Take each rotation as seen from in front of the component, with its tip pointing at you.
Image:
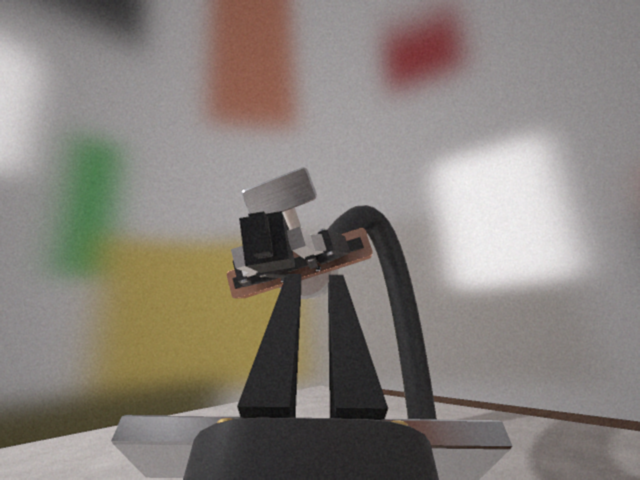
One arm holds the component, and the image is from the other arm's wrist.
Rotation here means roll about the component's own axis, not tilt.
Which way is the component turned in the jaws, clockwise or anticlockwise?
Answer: clockwise
